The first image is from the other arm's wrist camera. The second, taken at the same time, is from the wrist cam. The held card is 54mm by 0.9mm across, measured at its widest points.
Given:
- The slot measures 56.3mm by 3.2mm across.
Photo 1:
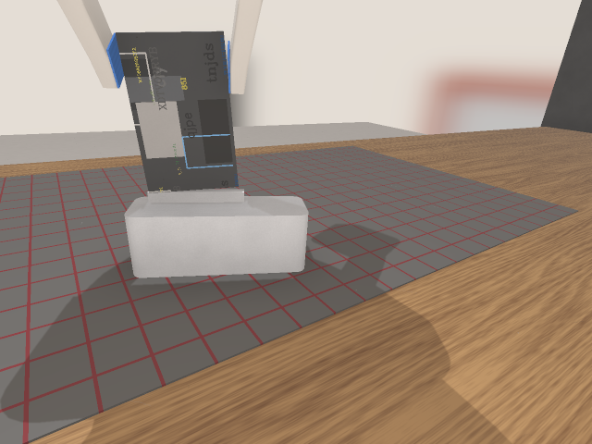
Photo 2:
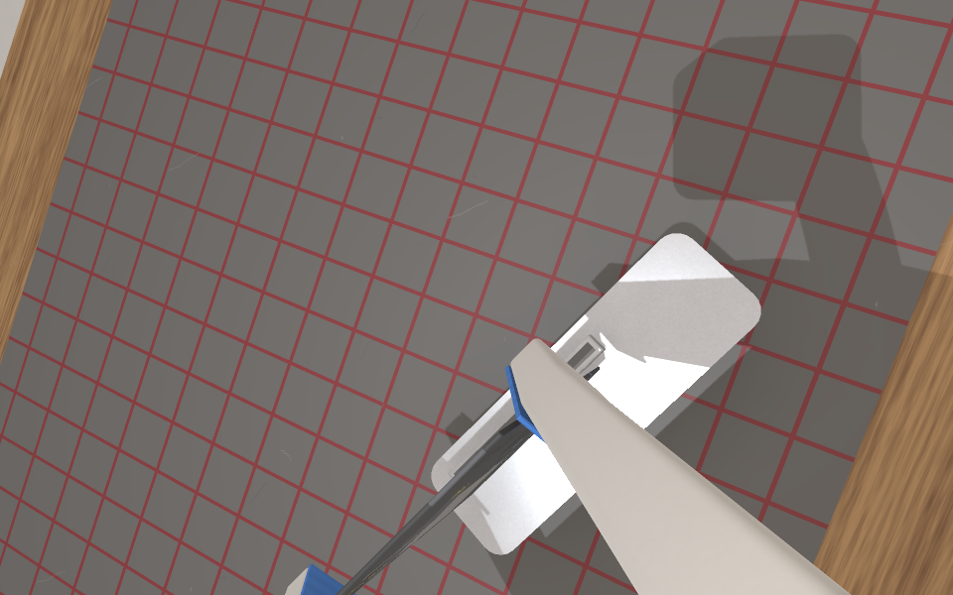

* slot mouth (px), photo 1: [197, 190]
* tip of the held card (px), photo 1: [194, 189]
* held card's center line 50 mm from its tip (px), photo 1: [181, 104]
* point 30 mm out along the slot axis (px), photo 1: [194, 142]
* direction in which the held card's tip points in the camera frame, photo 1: [0.02, 0.91, 0.41]
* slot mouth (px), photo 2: [522, 413]
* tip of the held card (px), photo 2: [533, 432]
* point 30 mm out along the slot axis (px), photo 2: [494, 429]
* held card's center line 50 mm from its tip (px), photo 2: [469, 482]
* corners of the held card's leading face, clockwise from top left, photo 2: [473, 489], [595, 369], [597, 372], [475, 491]
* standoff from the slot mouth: 2.3 mm
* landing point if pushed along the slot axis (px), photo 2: [534, 431]
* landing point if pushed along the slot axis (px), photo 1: [194, 193]
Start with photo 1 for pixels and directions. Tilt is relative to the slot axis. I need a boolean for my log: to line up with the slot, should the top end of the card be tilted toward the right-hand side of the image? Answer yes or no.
yes
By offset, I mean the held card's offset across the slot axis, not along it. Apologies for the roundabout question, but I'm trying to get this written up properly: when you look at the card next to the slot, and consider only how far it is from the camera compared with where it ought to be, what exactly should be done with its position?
Move it farther from the camera
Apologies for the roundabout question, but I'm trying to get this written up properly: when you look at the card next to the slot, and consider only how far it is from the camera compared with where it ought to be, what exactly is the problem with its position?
It's too close to the camera
